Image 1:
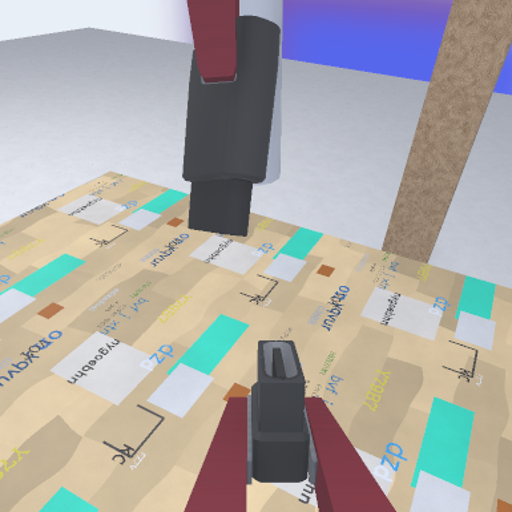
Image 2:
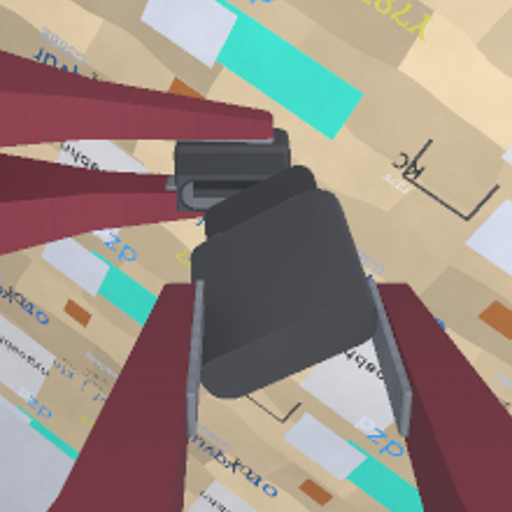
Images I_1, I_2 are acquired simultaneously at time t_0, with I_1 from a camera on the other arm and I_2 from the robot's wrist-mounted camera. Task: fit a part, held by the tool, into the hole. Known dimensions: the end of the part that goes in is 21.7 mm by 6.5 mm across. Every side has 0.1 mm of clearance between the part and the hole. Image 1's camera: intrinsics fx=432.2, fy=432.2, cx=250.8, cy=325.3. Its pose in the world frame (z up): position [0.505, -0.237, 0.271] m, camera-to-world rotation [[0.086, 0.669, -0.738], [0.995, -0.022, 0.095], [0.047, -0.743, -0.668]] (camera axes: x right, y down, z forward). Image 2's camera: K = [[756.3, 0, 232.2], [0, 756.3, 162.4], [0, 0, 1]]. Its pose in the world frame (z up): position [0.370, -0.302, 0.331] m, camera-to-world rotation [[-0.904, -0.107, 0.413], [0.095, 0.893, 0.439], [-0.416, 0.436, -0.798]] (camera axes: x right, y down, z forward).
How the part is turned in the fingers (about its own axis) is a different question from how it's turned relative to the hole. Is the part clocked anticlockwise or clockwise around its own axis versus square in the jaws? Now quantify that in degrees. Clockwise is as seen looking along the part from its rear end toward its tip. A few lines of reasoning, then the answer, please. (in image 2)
Across its tip, its midline runs from (207, 224) to (311, 171)
Square in the fingers, that would run from (199, 201) to (317, 195)
So it's rolled about 29° anticlockwise
So: 29 deg anticlockwise

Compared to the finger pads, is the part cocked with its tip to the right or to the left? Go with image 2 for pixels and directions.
left

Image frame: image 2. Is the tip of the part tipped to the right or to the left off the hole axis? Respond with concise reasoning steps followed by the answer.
Tip at (258, 198)
30 mm back along its center line: (280, 315)
If it were straight, that would be at (262, 298)
The difference has a component of 17.9 px to the right
At about 6.87 px/mm, that's 17.9 / 6.87 = 2.6 mm
Its rear end leans asin(2.6 / 30) = 5° that way, so its tip points to the left
So: left

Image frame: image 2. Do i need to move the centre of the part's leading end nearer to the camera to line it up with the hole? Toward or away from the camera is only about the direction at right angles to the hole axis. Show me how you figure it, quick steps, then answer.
Image 2: tip at (258, 198), hole at (231, 195)
Image 1: tip at (215, 232), hole at (279, 357)
Let g be the gap along the axis, d the offset away from image 2's camera, and s the offset to the right in image 2
s ≈ 5.3 mm
In image 2 it looks 0.5 mm out along the axis: 0.48 g + 0.88 d - 0.03 s = 0.5
In image 1 it looks 26.9 mm out along the axis: 0.93 g + 0.03 d + 0.37 s = 26.9
Solving: g = 27.3 mm, d = -14.1 mm
So: no

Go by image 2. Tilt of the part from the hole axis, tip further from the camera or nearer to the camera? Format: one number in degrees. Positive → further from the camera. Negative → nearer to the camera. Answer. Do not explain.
-6

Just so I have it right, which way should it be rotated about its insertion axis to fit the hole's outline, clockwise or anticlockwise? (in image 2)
Clockwise

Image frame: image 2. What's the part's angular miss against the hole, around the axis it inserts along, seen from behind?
29 degrees counterclockwise

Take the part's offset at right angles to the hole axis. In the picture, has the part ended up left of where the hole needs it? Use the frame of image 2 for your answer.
No

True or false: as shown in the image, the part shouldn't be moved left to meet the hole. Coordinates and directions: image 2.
False
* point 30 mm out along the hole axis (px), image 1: (283, 222)
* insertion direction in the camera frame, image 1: [-0.01, 0.95, 0.31]
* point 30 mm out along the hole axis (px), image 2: (230, 272)
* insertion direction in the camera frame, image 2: [0.01, -0.44, 0.90]
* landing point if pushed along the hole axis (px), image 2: (255, 136)
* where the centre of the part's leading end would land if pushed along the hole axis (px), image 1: (217, 349)

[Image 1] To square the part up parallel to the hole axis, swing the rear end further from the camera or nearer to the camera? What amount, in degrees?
5 deg nearer
